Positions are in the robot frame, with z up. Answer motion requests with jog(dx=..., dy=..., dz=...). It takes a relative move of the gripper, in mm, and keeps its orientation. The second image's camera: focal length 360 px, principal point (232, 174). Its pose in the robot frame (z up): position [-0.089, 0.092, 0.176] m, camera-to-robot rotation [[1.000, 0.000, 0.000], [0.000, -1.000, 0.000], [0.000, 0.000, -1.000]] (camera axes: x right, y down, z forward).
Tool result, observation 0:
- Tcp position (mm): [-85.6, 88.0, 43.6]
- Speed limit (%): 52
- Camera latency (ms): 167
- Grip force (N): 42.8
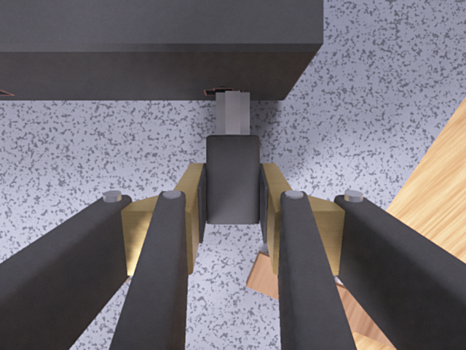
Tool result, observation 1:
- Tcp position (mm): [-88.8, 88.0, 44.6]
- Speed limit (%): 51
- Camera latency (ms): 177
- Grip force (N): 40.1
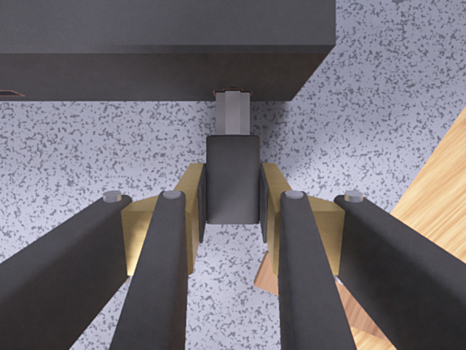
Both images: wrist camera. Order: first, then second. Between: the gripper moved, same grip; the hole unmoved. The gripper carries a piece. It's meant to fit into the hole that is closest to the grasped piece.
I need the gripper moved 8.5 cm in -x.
jog(dx=-85.0, dy=0.0, dz=0.0)
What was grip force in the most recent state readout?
40.1 N
